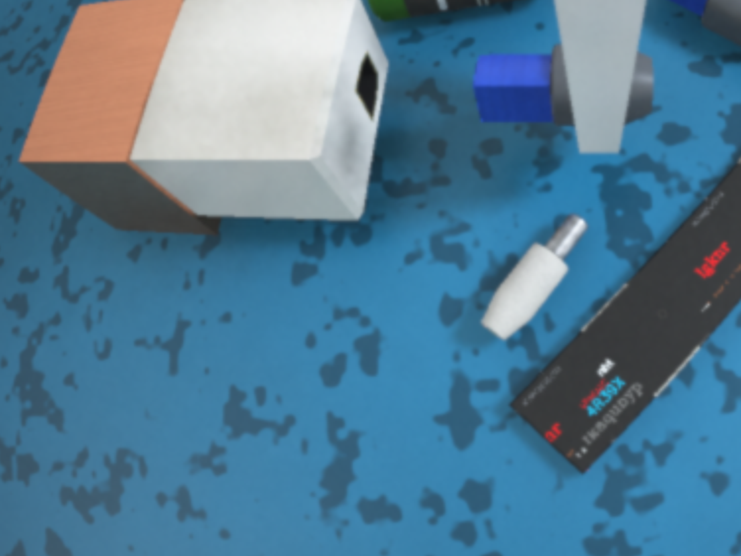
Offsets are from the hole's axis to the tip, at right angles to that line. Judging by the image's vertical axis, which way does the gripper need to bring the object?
Up
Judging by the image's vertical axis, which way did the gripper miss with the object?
Down
